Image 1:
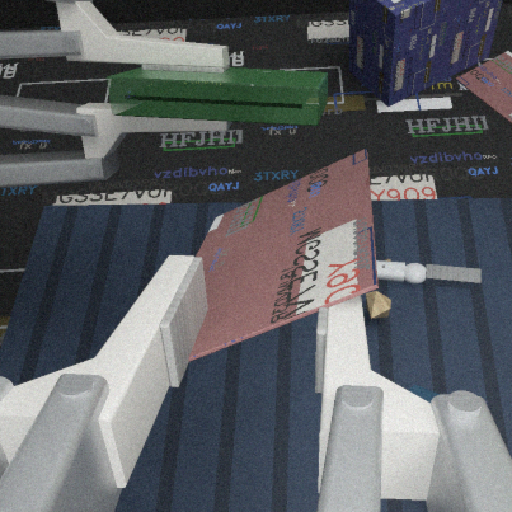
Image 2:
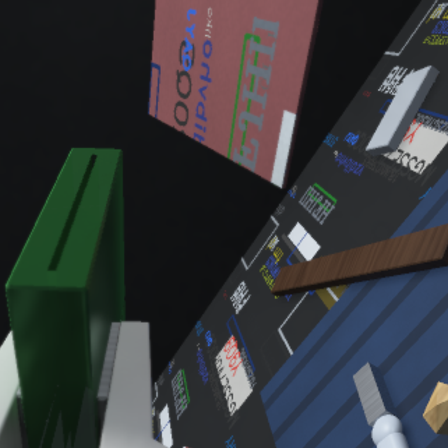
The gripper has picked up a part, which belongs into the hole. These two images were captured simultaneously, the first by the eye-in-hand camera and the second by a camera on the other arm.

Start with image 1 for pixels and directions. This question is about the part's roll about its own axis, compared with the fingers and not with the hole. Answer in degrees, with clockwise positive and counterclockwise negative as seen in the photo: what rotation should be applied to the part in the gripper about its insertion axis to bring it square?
+27°
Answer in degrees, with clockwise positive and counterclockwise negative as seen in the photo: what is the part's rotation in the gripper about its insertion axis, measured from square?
-27°
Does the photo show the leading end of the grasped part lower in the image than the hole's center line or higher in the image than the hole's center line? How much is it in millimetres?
Lower, 24.0 mm
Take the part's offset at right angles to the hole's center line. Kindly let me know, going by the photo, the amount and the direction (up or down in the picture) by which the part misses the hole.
Down, 24.0 mm
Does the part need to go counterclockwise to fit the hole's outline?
No
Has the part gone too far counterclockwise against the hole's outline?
Yes
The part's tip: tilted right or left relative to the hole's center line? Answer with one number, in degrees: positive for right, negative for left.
-2
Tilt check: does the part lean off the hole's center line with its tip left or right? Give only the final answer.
Left
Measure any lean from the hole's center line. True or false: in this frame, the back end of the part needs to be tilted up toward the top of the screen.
True
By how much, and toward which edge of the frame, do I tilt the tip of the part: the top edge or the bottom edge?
4° toward the bottom edge
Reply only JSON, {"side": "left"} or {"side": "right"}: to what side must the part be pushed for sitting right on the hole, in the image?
{"side": "left"}
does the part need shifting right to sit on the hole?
no
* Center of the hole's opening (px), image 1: (213, 101)
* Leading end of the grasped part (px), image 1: (288, 185)
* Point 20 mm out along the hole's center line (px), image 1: (195, 112)
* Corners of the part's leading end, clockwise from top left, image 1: (219, 215), (362, 150), (363, 152), (221, 218)
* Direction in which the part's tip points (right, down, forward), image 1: [0.02, -0.57, 0.82]
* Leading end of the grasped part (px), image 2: (206, 145)
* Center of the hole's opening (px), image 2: (77, 200)
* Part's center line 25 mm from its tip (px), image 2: (223, 1)
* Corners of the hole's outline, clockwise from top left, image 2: (91, 155), (97, 156), (57, 267), (48, 267)
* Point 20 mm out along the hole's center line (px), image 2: (69, 74)
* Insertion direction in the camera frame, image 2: [-0.03, 0.81, 0.59]
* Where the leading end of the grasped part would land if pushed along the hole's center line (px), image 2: (205, 163)
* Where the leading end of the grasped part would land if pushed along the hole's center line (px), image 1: (290, 182)
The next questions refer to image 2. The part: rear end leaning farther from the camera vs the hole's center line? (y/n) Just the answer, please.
Yes
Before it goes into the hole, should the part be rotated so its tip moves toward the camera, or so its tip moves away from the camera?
It should be rotated so its tip moves away from the camera.
